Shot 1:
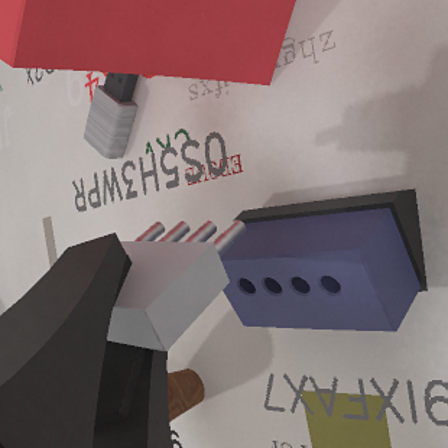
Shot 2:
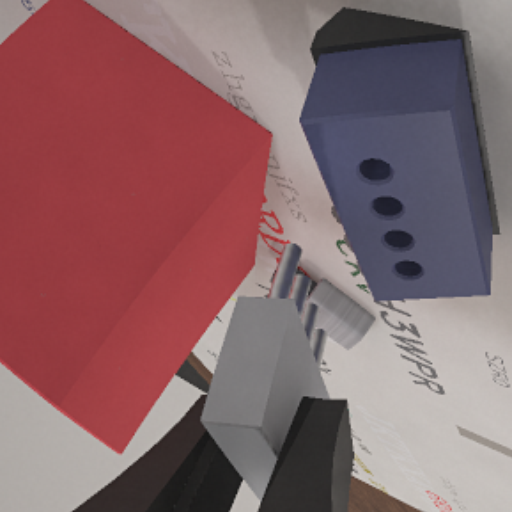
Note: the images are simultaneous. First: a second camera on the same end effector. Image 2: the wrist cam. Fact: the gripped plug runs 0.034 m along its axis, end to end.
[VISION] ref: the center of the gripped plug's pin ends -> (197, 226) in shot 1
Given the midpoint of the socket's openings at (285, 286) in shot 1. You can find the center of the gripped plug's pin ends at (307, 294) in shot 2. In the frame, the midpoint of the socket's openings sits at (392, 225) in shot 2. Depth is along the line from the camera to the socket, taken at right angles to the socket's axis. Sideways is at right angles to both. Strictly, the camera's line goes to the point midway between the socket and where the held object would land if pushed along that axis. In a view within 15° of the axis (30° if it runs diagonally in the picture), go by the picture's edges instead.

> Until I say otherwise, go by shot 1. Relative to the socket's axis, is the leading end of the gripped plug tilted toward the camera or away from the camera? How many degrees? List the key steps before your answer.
If it were straight, the gripped plug would be seen about 55° from end-on
It's seen about 51° from end-on
Its rear end leans 55 - 51 = 4° toward the camera, so its leading end points away from the camera
Final answer: Away, 4°
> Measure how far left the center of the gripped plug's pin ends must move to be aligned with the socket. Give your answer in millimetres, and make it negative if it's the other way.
-23.2
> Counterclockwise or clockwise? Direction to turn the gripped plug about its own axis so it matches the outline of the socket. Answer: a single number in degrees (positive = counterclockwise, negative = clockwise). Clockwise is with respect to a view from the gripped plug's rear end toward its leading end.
+7
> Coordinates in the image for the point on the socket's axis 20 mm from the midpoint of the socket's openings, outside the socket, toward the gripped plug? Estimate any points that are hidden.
(235, 349)
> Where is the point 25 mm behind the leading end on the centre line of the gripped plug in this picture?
(125, 293)
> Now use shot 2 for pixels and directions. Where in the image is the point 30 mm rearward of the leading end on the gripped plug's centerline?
(268, 451)
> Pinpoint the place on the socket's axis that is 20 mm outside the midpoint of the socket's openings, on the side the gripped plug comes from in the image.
(378, 336)
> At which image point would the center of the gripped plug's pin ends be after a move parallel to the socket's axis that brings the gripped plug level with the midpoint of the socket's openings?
(309, 284)
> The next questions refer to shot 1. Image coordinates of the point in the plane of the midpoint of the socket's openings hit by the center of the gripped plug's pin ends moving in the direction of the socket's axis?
(203, 221)
